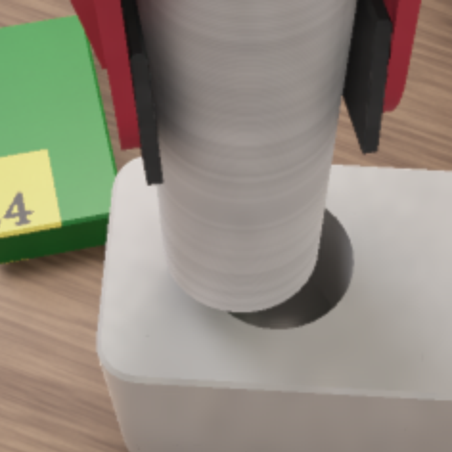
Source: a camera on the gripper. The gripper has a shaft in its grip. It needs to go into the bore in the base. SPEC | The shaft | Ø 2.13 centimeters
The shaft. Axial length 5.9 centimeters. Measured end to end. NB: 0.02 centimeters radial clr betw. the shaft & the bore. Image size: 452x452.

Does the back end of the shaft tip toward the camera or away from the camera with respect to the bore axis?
away

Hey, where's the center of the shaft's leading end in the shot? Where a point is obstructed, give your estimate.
[240, 252]

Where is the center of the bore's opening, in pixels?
[276, 258]

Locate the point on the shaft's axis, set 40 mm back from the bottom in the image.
[245, 34]

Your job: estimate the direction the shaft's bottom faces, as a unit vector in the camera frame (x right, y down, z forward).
[-0.02, 0.36, 0.93]

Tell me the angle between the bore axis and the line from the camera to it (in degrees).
29°

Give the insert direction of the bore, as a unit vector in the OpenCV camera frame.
[-0.02, 0.30, 0.95]

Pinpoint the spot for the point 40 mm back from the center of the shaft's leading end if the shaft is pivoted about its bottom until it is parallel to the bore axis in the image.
[245, 53]

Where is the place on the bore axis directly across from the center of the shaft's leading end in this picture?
[277, 254]

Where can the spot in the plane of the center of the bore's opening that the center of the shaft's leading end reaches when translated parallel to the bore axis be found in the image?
[240, 256]
